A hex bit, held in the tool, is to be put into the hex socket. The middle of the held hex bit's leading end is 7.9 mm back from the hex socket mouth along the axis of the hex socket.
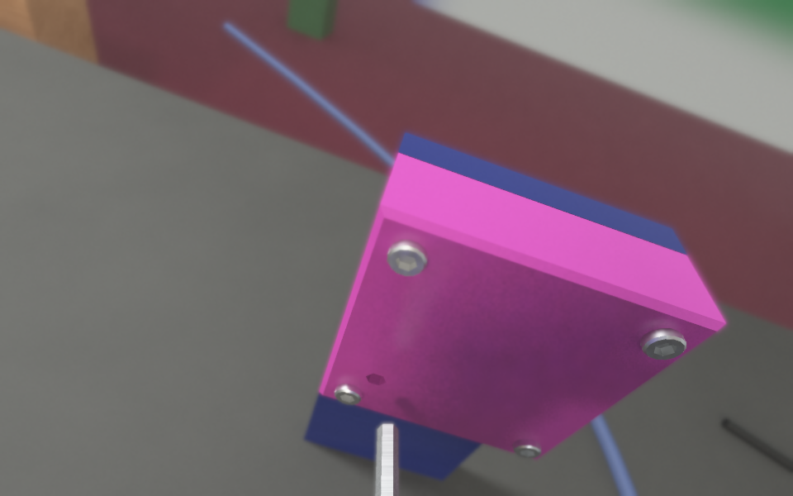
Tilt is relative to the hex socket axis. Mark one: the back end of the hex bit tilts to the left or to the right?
right
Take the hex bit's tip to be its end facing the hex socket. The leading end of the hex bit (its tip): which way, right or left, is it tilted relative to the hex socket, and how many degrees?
Left, 9°
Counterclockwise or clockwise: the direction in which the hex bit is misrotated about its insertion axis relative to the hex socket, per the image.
counterclockwise
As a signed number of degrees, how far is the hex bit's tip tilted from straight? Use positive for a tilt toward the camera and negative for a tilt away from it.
-4°
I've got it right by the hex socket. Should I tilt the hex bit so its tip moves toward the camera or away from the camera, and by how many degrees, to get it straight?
Tip toward the camera, 4°
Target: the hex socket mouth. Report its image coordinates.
(375, 379)
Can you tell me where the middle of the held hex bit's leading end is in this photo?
(387, 427)
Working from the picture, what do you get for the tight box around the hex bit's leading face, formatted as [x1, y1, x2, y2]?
[377, 422, 397, 432]
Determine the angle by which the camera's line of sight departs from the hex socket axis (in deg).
59°
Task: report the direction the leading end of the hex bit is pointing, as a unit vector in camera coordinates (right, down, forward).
[-0.02, -0.62, 0.79]
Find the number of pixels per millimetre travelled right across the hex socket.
5.6
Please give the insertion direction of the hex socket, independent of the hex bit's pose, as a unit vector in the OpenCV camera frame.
[0.16, -0.64, 0.75]
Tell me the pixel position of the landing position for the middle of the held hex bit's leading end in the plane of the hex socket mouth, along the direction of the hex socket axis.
(395, 385)
